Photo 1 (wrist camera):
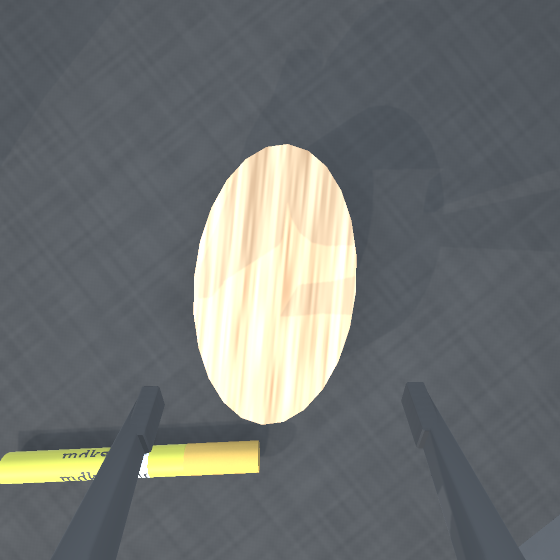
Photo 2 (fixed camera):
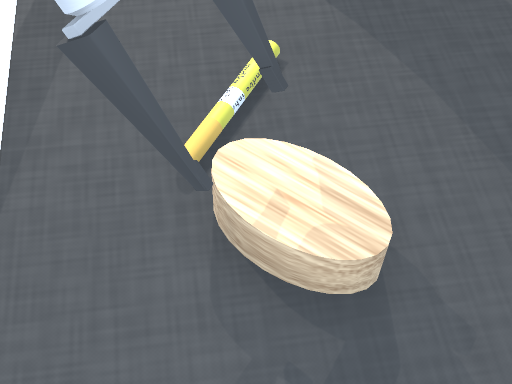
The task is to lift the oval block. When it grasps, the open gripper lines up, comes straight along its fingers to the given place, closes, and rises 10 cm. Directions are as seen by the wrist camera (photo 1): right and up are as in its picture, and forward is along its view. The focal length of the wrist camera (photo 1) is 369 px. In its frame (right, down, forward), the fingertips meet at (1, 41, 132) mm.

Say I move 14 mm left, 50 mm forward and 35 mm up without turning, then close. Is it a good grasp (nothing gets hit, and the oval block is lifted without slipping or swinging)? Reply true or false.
false

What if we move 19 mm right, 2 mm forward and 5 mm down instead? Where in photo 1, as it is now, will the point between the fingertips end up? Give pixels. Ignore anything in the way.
(335, 404)

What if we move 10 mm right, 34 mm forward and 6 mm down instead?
(305, 383)

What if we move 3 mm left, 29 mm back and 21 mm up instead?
(273, 348)

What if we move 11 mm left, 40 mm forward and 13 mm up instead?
(258, 339)

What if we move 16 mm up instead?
(282, 347)

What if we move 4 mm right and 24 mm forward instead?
(290, 376)

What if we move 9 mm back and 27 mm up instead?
(283, 322)

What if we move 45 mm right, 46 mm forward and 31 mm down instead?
(374, 428)
